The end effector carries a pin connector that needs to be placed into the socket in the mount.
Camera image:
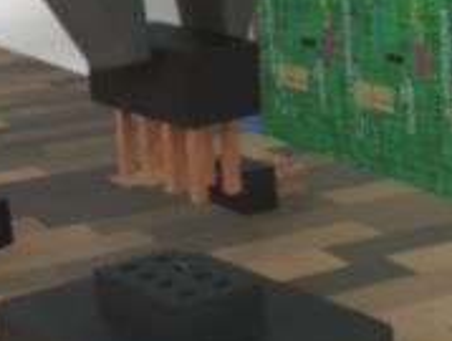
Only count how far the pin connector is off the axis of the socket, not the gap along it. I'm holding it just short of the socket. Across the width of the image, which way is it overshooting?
To the right.

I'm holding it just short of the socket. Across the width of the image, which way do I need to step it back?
To the left.

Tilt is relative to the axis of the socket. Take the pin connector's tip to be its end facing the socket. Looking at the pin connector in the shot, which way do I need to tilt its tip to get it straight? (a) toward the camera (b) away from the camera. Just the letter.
a

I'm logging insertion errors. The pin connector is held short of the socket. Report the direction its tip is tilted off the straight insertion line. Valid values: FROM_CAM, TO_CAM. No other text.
FROM_CAM

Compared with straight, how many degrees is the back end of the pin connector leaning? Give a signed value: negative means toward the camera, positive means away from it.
-3°

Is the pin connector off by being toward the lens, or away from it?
Toward the lens, 4 mm.

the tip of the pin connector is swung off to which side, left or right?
left

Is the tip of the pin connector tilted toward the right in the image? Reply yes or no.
no

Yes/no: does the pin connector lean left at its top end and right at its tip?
no
